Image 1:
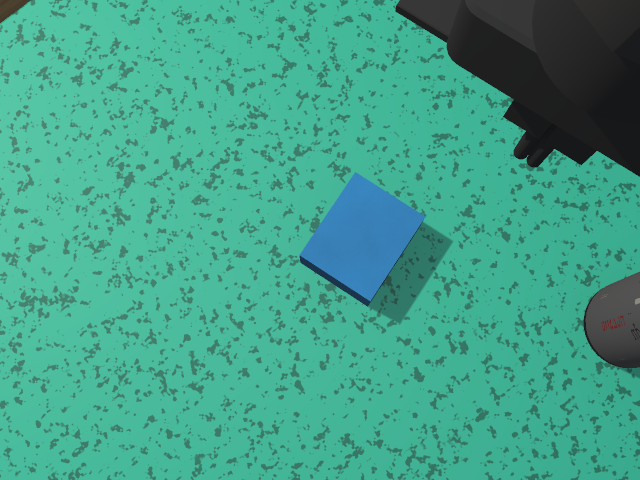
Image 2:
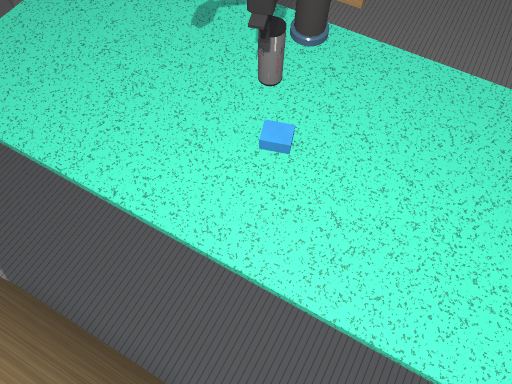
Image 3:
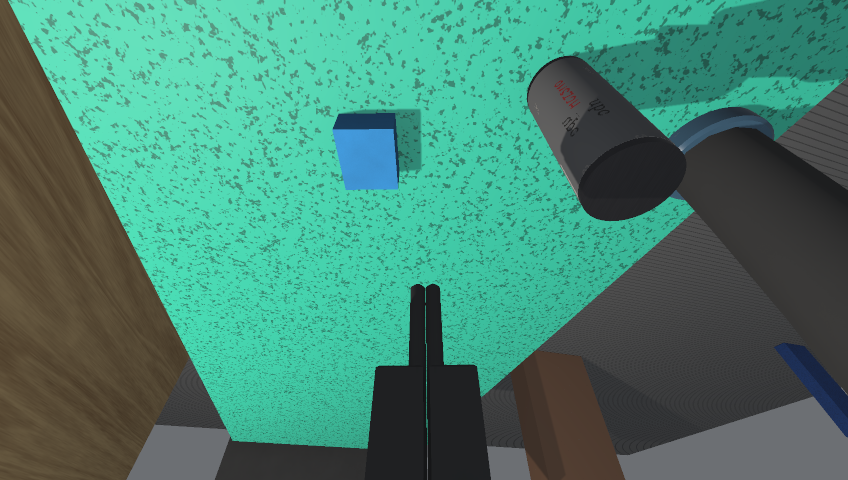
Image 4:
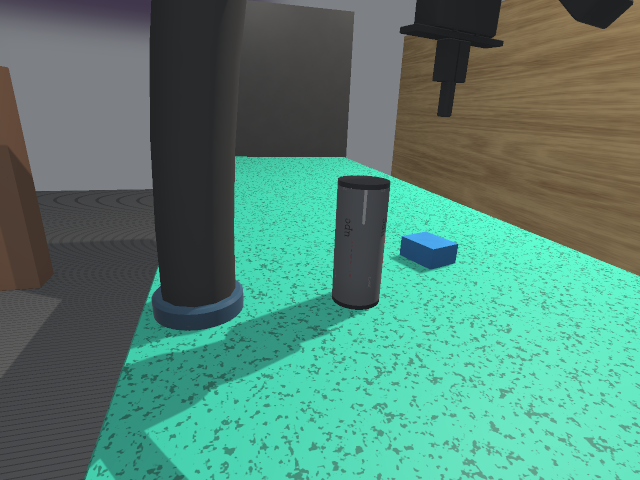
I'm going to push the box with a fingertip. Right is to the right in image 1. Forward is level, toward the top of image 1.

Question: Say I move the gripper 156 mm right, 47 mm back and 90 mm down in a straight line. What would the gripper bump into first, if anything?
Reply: The can
